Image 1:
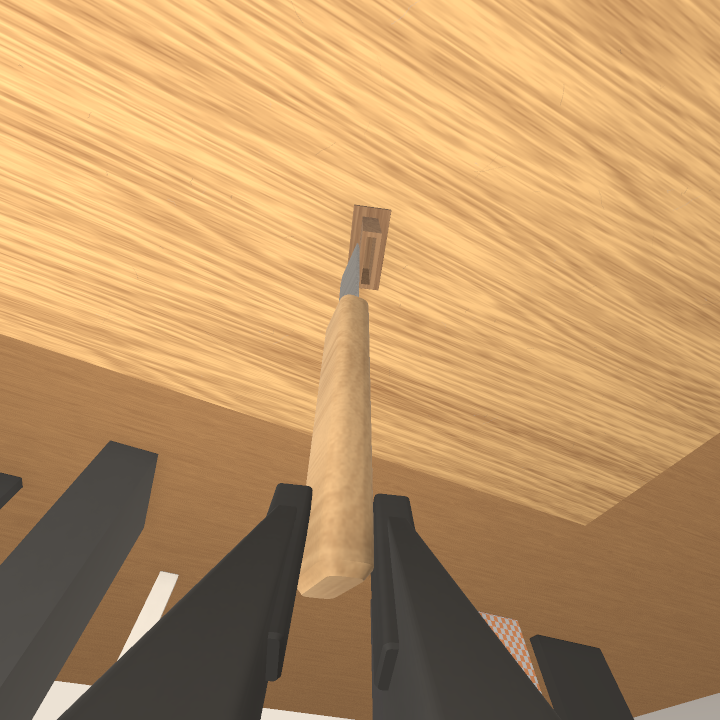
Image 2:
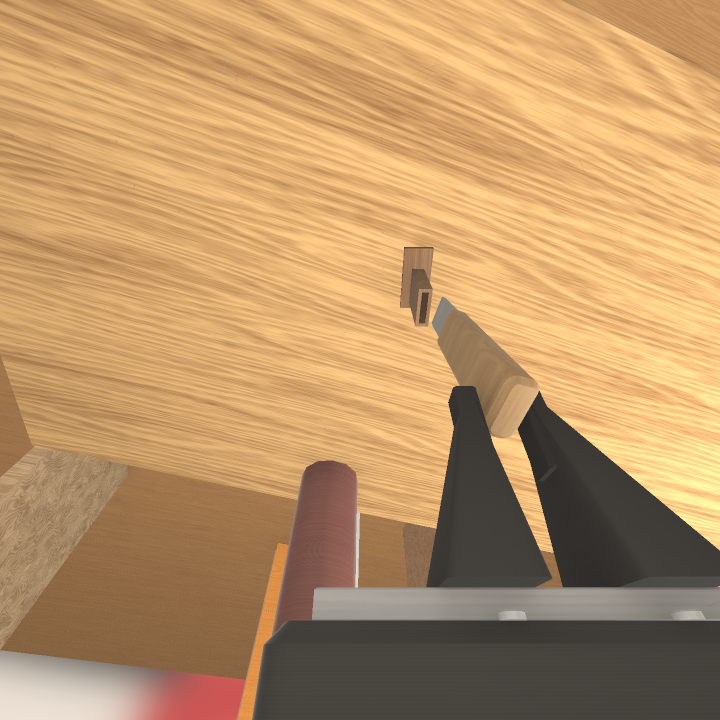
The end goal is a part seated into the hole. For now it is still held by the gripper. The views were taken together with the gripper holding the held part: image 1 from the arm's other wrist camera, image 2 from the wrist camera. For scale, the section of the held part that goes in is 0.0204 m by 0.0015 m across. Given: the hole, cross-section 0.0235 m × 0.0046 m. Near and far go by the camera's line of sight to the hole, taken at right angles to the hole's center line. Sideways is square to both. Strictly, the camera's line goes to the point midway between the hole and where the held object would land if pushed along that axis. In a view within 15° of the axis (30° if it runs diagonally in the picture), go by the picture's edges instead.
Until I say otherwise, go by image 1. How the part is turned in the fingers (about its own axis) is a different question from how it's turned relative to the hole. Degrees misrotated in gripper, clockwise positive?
+17°
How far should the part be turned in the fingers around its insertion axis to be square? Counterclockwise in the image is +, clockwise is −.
17°
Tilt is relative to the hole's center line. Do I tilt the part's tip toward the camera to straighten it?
No.
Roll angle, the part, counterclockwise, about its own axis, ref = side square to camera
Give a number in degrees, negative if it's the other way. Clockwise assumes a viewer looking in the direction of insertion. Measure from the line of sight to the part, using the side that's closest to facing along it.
-19
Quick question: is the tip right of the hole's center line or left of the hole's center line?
left
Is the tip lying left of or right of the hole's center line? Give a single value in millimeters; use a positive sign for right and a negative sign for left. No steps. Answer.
-9.1
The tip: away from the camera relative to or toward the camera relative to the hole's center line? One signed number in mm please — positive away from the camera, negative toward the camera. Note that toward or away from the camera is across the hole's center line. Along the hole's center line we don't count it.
-1.0
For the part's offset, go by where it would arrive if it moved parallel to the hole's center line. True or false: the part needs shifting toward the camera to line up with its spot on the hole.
False
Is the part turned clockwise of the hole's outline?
Yes.
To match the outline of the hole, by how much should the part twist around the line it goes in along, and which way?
Anticlockwise, 16°.
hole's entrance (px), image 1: (368, 261)
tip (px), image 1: (350, 260)
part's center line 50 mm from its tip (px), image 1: (346, 321)
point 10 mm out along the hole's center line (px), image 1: (368, 267)
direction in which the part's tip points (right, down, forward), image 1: [0.01, -0.69, 0.72]
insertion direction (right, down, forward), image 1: [0.01, -0.53, 0.85]
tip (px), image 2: (437, 309)
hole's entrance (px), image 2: (423, 308)
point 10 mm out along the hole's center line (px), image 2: (425, 314)
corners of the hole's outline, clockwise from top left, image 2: (422, 292), (429, 292), (425, 323), (418, 323)
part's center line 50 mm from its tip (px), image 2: (452, 330)
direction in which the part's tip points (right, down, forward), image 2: [0.05, -0.37, 0.93]
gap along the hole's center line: 1.9 mm
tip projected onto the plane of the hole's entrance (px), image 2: (436, 308)
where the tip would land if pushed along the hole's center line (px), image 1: (350, 259)
